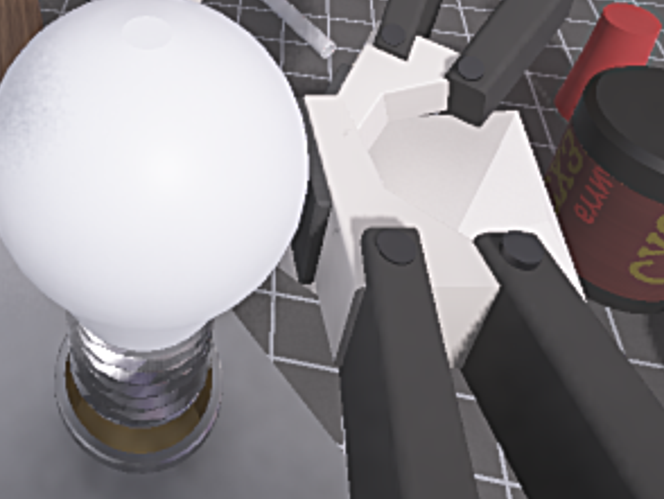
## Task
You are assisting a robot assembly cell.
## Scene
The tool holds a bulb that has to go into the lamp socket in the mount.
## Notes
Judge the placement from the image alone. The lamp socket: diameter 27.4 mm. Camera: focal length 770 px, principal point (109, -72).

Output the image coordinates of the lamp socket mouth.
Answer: (138, 371)
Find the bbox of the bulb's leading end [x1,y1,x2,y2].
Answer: [74, 294, 203, 425]
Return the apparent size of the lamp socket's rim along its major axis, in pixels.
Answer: 153
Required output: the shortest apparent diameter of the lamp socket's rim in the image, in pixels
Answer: 146
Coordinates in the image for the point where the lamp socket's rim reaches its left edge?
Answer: (65, 367)
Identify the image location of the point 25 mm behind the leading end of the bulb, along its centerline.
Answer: (140, 274)
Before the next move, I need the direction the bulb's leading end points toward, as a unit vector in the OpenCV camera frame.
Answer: [0.01, 0.84, 0.55]
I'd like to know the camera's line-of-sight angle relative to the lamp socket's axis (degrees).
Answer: 26.9
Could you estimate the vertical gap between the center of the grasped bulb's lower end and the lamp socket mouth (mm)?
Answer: 5.7
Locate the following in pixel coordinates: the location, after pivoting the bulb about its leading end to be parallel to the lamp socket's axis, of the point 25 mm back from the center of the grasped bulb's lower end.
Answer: (140, 274)
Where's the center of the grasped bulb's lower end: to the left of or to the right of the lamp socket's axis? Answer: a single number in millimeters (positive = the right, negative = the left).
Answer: 0.0
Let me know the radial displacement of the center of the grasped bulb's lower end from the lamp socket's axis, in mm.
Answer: 0.1
